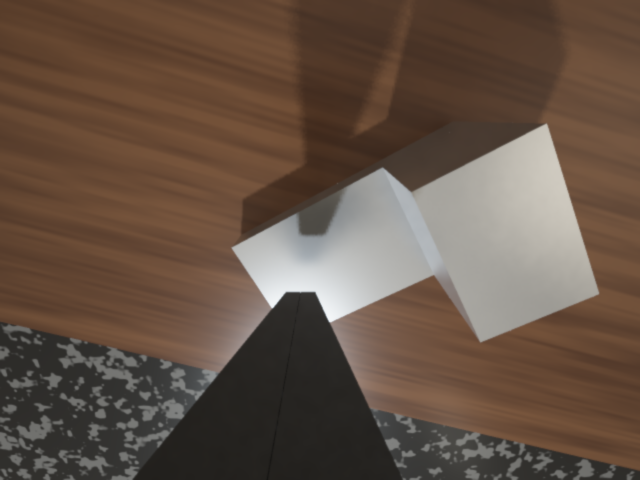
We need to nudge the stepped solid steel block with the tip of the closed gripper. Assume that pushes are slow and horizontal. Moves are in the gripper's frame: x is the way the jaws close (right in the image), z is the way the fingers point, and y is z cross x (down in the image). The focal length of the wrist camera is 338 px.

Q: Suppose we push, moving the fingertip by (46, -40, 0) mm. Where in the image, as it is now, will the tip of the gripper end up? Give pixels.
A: (434, 194)

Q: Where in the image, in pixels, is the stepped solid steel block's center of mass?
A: (412, 230)

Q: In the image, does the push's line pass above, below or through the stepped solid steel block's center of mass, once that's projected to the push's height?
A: Above it

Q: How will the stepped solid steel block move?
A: It slides, and turns clockwise by about 15° (seen from above).
